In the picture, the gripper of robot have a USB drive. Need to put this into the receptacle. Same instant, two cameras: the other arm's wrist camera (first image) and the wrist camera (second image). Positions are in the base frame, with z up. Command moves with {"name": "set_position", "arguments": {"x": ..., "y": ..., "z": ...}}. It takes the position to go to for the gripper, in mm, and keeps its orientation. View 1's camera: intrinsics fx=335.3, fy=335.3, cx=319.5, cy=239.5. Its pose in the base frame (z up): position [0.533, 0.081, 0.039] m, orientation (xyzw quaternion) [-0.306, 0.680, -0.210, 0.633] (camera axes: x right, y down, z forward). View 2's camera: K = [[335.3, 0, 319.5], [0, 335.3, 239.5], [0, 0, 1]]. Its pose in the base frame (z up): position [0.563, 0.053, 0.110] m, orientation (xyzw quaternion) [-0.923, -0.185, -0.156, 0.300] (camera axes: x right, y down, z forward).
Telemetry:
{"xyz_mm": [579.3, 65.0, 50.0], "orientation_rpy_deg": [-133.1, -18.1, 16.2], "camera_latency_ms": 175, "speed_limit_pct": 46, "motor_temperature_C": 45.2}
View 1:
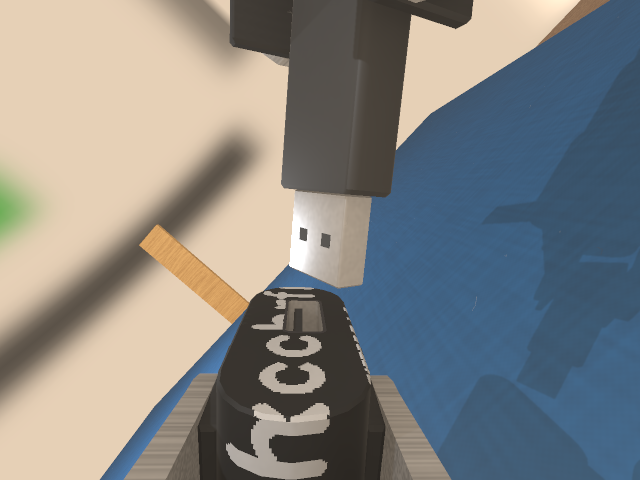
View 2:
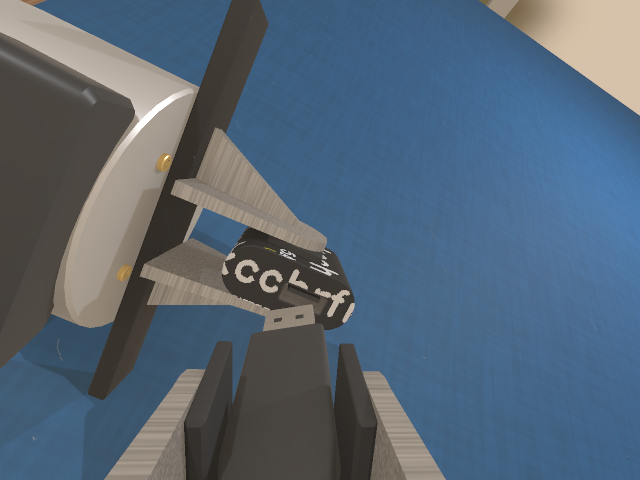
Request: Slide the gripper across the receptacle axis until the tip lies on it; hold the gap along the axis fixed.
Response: {"name": "set_position", "arguments": {"x": 581.6, "y": 66.7, "z": 52.0}}
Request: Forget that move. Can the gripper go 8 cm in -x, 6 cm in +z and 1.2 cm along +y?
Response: {"name": "set_position", "arguments": {"x": 499.3, "y": 77.0, "z": 110.0}}
